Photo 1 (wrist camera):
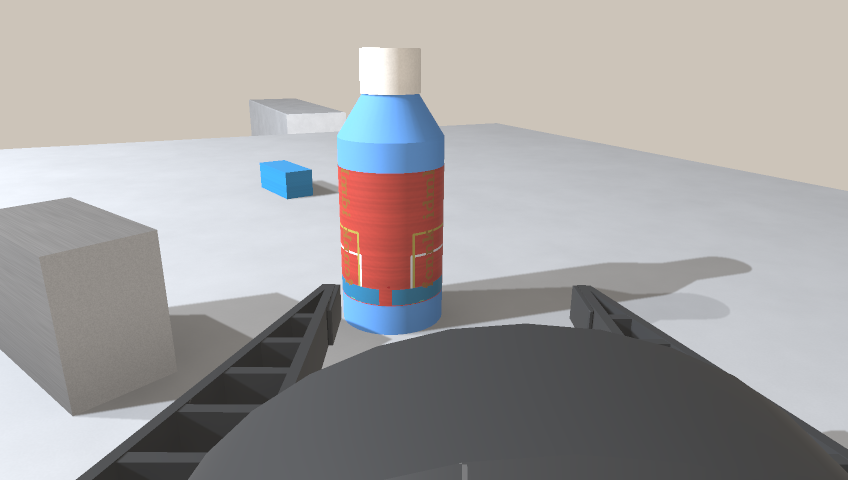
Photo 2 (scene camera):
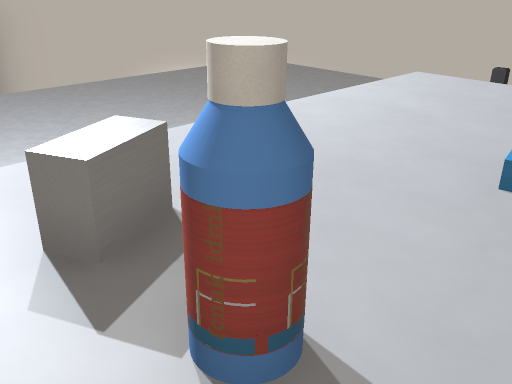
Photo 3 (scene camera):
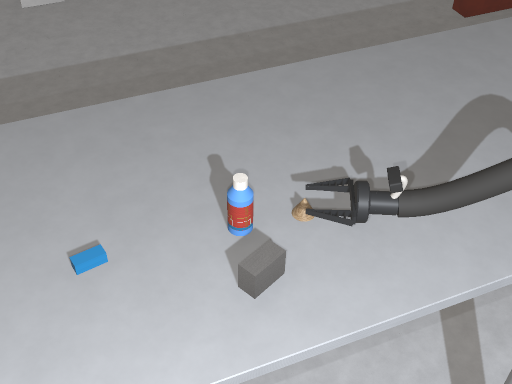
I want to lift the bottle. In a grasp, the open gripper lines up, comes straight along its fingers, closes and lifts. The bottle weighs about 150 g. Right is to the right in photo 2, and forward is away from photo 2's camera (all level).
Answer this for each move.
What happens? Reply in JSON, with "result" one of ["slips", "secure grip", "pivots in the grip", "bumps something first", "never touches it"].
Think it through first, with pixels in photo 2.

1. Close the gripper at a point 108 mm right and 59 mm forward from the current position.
Open fingertips: (215, 190) and (262, 263)
Their height above the table: 63 mm
Way in: clear.
The fingers overlap it by 20 mm from their tips.
Width at the pads: 48 mm
Once gripped, the pads press on it about 15° from head-on.
Weight: about 150 g
Center of mass: (246, 233)
The pads can hold that.
Answer: {"result": "secure grip"}
